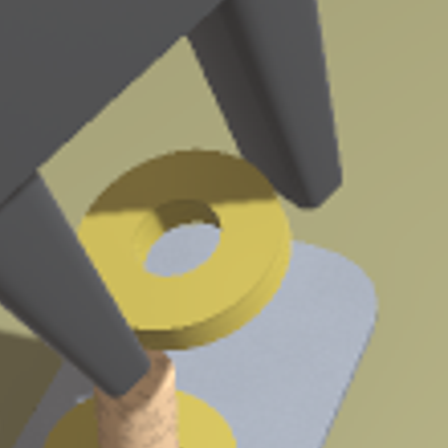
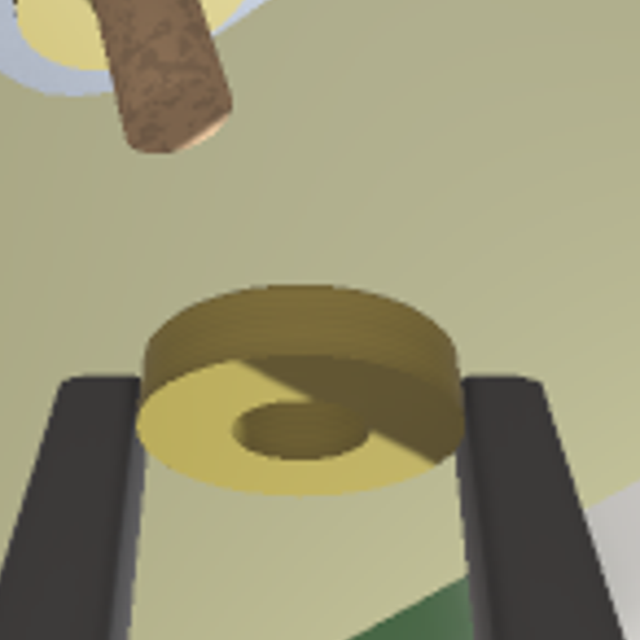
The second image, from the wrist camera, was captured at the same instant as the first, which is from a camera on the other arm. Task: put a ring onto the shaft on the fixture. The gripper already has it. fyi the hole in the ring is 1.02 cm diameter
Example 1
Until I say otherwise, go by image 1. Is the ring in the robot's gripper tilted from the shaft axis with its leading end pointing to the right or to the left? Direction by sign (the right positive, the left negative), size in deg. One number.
+16
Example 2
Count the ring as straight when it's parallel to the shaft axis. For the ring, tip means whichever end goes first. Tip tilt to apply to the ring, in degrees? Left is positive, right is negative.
+16°
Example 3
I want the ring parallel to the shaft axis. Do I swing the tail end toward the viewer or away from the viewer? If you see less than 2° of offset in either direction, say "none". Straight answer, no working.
away
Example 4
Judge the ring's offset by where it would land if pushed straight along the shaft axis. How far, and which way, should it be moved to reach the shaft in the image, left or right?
6.9 mm left
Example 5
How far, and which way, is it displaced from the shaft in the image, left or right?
6.9 mm right
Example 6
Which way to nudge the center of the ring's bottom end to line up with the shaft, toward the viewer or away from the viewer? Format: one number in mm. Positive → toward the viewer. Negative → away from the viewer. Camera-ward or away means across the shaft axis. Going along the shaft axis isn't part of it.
-1.9
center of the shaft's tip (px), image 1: (133, 372)
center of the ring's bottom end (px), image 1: (188, 260)
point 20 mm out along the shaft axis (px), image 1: (125, 245)
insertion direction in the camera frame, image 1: [0.00, 0.76, 0.65]
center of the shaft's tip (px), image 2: (179, 118)
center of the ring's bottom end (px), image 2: (300, 361)
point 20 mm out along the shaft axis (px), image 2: (249, 363)
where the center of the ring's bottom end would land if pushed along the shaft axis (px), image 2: (229, 140)
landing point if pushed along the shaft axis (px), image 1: (193, 380)
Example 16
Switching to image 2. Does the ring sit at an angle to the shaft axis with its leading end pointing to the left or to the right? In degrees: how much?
19° right
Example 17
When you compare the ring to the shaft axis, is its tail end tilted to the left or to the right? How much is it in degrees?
19° left
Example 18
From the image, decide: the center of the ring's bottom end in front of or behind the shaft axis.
behind
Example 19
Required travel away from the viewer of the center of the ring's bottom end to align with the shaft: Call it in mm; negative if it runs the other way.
-6.2
